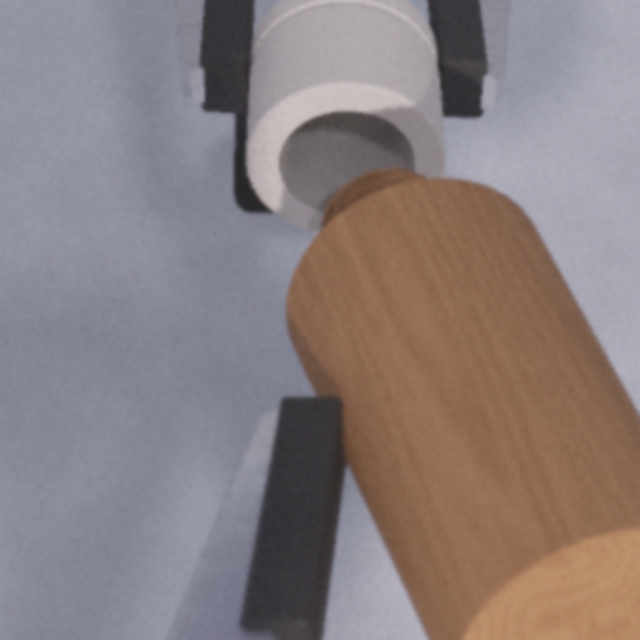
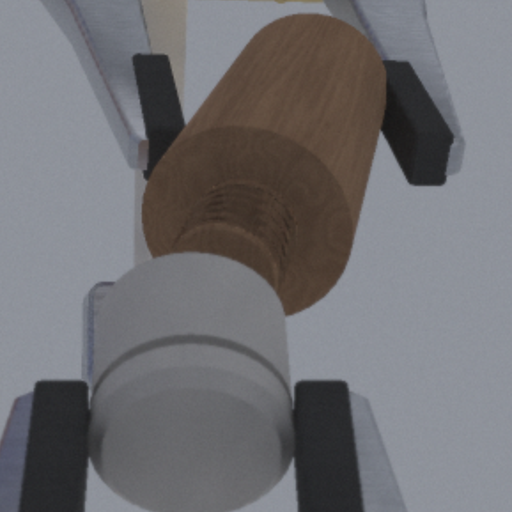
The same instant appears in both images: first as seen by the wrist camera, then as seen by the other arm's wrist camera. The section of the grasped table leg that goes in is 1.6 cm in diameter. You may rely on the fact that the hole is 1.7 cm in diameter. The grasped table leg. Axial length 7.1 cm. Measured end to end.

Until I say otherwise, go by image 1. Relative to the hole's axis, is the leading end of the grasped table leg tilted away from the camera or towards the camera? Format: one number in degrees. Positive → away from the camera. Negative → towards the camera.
7

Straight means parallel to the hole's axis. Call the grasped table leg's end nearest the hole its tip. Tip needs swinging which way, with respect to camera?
Toward the camera.

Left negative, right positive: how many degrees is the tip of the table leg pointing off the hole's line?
-14°

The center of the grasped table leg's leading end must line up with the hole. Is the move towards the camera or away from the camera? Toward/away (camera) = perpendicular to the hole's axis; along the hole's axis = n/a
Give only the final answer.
Towards

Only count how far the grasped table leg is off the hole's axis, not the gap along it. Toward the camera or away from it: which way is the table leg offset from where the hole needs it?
Away
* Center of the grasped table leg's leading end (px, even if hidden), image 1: [381, 220]
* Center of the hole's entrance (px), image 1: [347, 164]
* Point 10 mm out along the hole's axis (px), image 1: [348, 217]
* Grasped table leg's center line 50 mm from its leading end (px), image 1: [518, 489]
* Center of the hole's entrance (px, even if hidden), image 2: [191, 327]
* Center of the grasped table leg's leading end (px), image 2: [221, 277]
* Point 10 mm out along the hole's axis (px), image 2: [191, 280]
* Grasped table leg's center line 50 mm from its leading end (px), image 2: [289, 133]
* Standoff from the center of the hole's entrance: 8.5 mm
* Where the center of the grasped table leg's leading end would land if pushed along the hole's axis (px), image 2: [222, 317]
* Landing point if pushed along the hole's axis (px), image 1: [379, 175]
